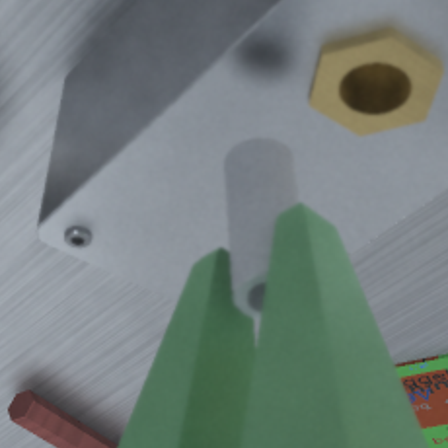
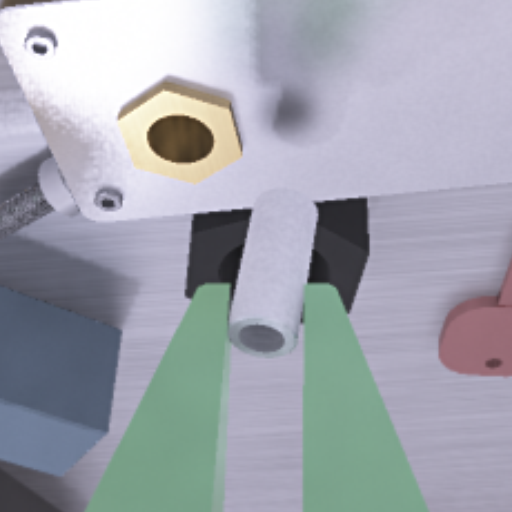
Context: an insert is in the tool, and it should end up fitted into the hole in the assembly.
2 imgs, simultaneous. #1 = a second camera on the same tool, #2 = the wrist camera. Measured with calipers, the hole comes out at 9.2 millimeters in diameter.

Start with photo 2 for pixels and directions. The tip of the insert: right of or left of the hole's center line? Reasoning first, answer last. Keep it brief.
Tip at (285, 210), hole at (180, 139)
Gap along the axis ≈ 7.9 mm
Pushed straight in, it lands at (286, 169)
Its miss has a component of 107.5 px right
Scale that way ≈ 7.23 px/mm
Offset = 107.5 / 7.23 = 14.9 mm
=> right
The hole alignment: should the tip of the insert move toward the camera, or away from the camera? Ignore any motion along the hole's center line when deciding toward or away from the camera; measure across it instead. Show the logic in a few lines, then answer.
Photo 2: tip at (285, 210), hole at (180, 139)
Photo 1: tip at (259, 163), hole at (375, 89)
Let g be the gap along the axis, d the offset away from photo 2's camera, and s the offset to the right in photo 2
s ≈ 14.9 mm
In photo 2 it looks 7.7 mm out along the axis: 0.7 g + 0.71 d - 0.05 s = 7.7
In photo 1 it looks 8.4 mm out along the axis: 0.71 g - 0.61 d + 0.36 s = 8.4
Solving: g = 7.8 mm, d = 4.2 mm
=> toward
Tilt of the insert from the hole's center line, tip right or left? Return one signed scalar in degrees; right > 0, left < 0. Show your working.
Tip at (285, 210)
20 mm back along its center line: (263, 328)
If it were straight, that would be at (283, 330)
The difference has a component of 19.7 px left
At about 8.03 px/mm, that's 19.7 / 8.03 = 2.5 mm
Its back end leans asin(2.5 / 20) = 7° that way, so its tip points right
=> 7
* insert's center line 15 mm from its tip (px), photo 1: (267, 253)
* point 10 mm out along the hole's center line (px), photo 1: (378, 148)
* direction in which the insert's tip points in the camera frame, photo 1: [-0.10, -0.74, 0.67]
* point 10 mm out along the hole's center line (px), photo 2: (174, 193)
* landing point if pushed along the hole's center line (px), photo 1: (261, 117)
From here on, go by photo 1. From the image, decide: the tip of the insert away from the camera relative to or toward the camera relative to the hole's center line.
away
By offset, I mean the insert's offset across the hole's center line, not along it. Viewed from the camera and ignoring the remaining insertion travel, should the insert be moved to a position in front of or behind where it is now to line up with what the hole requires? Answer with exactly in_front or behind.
in_front
